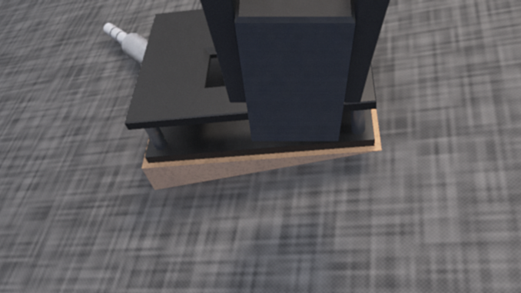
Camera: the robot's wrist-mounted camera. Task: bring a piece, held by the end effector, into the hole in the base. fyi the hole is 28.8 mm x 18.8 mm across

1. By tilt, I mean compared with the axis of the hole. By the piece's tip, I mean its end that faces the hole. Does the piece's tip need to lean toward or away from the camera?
It needs to lean toward the camera.

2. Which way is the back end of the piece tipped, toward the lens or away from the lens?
Toward the lens

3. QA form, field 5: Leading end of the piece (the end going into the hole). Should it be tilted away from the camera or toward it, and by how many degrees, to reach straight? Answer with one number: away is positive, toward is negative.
-8.1°

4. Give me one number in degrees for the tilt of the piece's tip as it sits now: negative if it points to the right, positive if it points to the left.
+5.3°

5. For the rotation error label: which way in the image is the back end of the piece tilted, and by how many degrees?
Right, 5.3°

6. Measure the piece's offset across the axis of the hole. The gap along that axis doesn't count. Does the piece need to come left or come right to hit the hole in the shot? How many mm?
Left, 12.2 mm

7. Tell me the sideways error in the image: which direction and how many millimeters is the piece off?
Right, 12.2 mm

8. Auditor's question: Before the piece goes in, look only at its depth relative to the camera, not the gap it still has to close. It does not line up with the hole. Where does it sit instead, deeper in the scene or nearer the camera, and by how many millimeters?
Nearer the camera, 41.4 mm

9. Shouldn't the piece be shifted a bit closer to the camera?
No

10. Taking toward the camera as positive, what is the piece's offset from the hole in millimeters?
41.4 mm
